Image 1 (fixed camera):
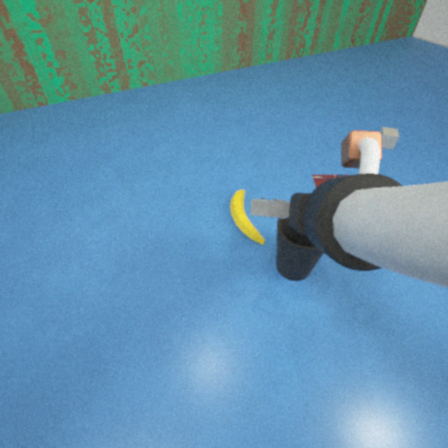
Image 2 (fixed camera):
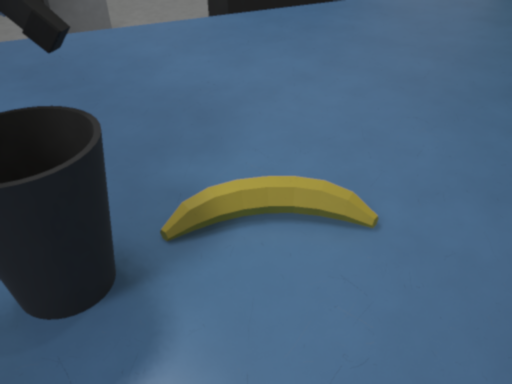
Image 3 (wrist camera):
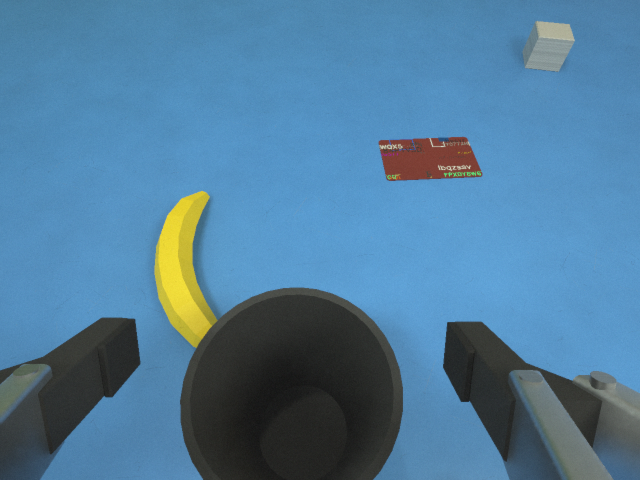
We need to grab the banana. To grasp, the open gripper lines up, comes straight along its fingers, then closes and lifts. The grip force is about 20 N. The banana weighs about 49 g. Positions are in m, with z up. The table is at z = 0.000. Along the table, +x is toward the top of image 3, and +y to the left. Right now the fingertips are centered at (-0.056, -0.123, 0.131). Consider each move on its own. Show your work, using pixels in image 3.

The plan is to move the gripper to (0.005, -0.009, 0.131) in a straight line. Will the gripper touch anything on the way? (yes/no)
Path of the gripper's tip: (290, 342) to (8, 194)
Height above the table: 0.131 m to 0.131 m
Nothing is in the way.
Answer: no

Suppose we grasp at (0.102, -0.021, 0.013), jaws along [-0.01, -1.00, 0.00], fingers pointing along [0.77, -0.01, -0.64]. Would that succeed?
Open fingertips: (123, 204) and (238, 205)
Their height above the table: 0.013 m
Way in: clear.
The fingers overlap it by 0.024 m from their tips.
Width at the pads: 0.022 m
Once gripped, the pads press on it about 10° from head-on.
Weight: about 49 g
Center of mass: (183, 265)
The pads can hold that.
Answer: Yes
